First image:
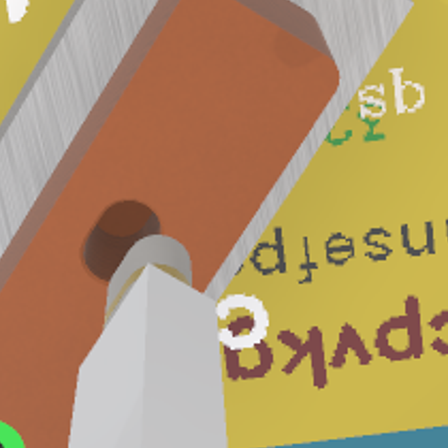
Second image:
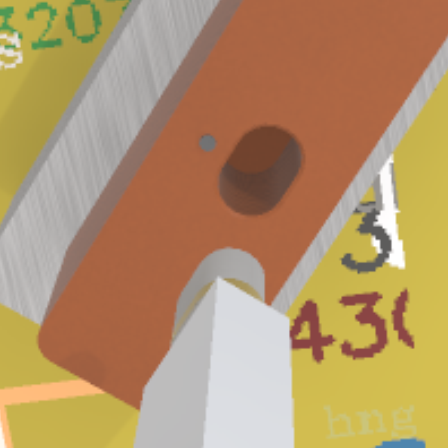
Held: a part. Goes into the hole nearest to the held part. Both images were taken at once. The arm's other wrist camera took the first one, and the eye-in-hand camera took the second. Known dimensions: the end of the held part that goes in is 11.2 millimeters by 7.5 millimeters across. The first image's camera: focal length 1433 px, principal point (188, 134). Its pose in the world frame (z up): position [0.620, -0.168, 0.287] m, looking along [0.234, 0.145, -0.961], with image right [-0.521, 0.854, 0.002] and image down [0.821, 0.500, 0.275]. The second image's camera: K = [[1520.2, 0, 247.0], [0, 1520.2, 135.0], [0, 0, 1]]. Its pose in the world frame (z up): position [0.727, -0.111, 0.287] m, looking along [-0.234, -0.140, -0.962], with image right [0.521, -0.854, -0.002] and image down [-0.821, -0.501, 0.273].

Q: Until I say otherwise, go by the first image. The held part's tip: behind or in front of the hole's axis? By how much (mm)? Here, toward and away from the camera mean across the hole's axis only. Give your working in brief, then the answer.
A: The first image: leading end at (149, 269), hole at (122, 243)
The second image: leading end at (221, 284), hole at (259, 172)
Let g be the gap along the axis, d the offset away from the first image's camera, and s the offset to the right in the first image
s ≈ 3.7 mm
In the first image it looks 2.6 mm out along the axis: 0.35 g + 0.94 d - 0.03 s = 2.6
In the second image it looks 12.1 mm out along the axis: 0.3 g - 0.95 d - 0.11 s = 12.1
Solving: g = 23.3 mm, d = -5.8 mm
Final answer: 5.8 mm in front
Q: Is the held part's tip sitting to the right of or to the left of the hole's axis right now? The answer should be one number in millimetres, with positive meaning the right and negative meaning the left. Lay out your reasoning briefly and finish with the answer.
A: Leading end at (149, 269), hole at (122, 243)
Gap along the axis ≈ 23.5 mm
Pushed straight in, it lands at (153, 203)
Its miss has a component of 28.0 px to the right
Scale that way ≈ 7.6 px/mm
Offset = 28.0 / 7.6 = 3.7 mm
Final answer: 3.7
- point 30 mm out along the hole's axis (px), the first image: (110, 336)
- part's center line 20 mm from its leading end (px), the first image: (146, 341)
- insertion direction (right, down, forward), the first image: [0.00, -0.28, 0.96]
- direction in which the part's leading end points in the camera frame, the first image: [-0.01, -0.28, 0.96]
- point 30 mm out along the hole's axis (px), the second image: (261, 258)
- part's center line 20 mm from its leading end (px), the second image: (215, 360)
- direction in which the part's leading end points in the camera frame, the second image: [0.01, -0.27, 0.96]
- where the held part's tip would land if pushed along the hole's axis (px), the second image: (225, 215)
